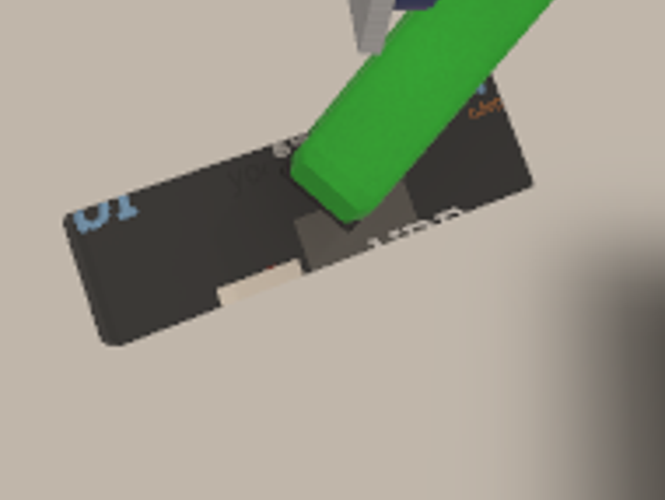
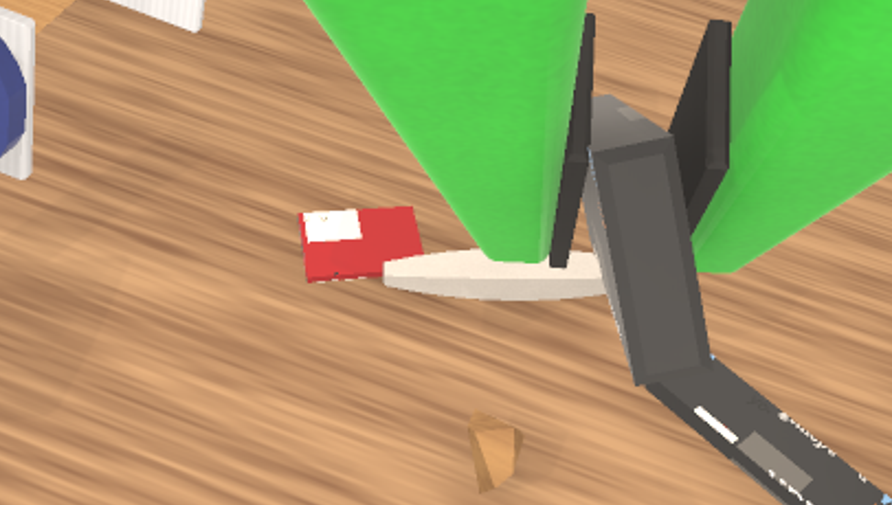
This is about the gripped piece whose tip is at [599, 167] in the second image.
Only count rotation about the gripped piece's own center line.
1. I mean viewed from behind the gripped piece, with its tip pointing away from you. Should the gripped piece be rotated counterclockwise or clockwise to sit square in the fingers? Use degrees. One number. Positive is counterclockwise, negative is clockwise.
-15
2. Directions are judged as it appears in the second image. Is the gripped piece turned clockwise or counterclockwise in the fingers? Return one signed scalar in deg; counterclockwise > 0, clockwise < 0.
15
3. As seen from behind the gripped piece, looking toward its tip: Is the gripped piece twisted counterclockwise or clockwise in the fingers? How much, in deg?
counterclockwise, 15°
